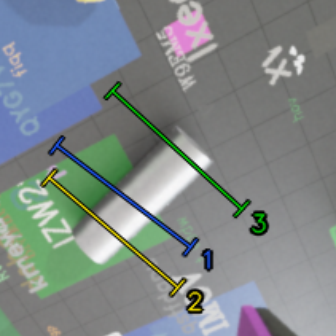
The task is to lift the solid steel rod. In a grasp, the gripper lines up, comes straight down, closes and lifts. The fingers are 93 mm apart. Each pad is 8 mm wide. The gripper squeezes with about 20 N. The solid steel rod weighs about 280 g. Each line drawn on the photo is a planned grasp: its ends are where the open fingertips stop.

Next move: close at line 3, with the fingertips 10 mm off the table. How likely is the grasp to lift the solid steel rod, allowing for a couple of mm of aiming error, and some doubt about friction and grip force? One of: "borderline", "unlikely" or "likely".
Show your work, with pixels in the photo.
Open fingertips: [112, 90] and [241, 208]
Way in: clear.
The fingers overlap it by 14 mm from their tips.
Width at the pads: 24 mm
Once gripped, the pads press on it head-on.
Weight: about 280 g
Center of mass: [139, 196], 30 mm horizontally from the middle of where it's gripped
The pads can hold that.
Answer: likely
